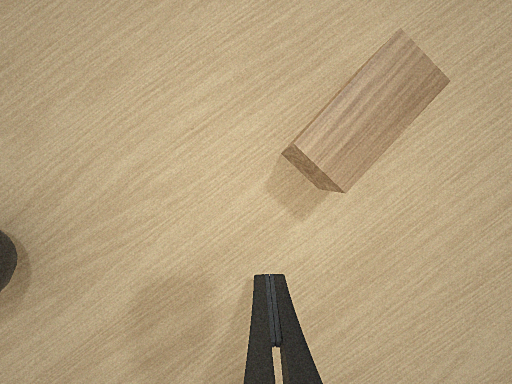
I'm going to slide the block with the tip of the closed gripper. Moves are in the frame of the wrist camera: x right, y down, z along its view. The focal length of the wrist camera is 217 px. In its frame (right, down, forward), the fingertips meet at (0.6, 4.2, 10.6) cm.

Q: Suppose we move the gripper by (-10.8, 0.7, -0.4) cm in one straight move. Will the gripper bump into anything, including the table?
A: No.

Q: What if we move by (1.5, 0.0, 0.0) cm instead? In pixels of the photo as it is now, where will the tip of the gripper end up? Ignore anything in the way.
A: (299, 277)
